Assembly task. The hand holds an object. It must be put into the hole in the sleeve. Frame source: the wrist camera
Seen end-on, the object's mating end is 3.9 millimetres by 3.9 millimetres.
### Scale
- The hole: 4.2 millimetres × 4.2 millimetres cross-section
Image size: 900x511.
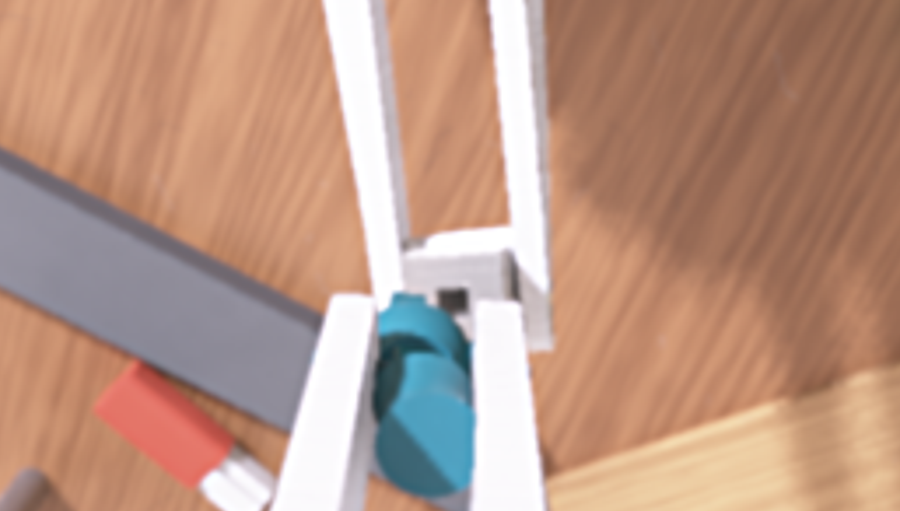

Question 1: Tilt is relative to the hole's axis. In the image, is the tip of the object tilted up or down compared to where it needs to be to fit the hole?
up

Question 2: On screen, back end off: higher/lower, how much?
Lower, 7°

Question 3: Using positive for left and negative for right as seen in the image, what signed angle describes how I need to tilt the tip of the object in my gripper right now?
-10°

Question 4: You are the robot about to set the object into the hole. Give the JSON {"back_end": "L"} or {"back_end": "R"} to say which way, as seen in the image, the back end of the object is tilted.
{"back_end": "R"}

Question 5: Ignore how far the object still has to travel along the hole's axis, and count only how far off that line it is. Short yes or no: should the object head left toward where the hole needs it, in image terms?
No

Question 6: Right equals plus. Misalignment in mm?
-2.2 mm

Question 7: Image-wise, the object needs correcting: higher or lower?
Lower

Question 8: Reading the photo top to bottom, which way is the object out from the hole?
Toward the top
